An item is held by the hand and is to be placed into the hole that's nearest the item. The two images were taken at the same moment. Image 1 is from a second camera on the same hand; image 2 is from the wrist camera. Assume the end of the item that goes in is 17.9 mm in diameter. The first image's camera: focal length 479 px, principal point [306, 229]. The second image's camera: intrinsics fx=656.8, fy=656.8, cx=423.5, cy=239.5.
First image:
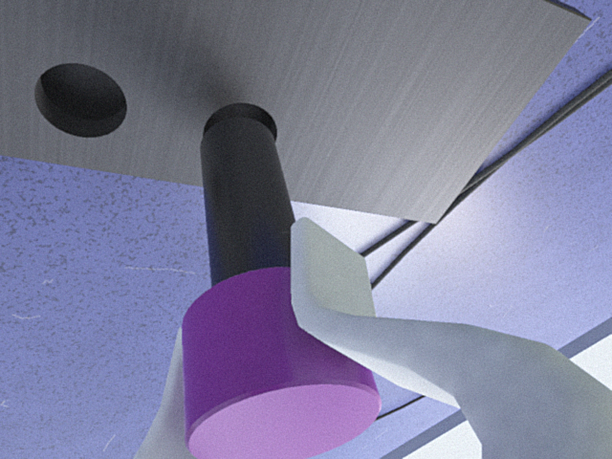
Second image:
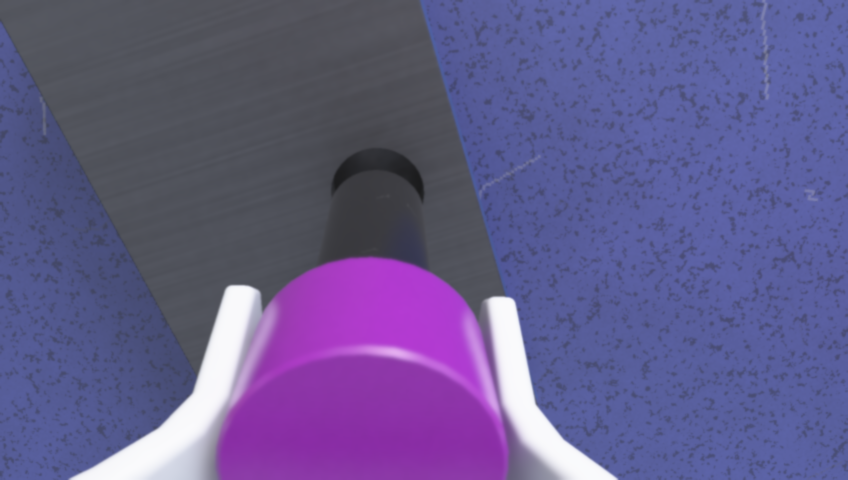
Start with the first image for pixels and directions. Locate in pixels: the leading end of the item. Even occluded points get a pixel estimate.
[238, 149]
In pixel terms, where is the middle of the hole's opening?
[240, 135]
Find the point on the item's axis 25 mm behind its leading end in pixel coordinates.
[251, 223]
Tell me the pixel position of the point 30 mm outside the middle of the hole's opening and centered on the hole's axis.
[256, 219]
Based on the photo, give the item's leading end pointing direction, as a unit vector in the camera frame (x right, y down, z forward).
[-0.20, -0.71, 0.67]
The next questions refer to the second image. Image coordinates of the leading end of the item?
[376, 214]
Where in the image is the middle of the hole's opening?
[377, 193]
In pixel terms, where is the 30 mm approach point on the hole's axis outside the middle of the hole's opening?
[374, 258]
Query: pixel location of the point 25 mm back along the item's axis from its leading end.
[373, 274]
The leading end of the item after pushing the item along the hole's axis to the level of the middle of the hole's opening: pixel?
[377, 201]
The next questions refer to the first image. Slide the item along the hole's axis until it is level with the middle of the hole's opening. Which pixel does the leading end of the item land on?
[235, 132]
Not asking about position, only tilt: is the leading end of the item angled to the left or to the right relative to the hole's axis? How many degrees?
0°
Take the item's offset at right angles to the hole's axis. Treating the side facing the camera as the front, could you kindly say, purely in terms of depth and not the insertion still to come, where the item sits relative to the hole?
In front of it
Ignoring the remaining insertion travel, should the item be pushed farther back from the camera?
Yes.
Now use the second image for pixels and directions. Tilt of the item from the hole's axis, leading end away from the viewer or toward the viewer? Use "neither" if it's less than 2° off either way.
neither
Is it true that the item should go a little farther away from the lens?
No
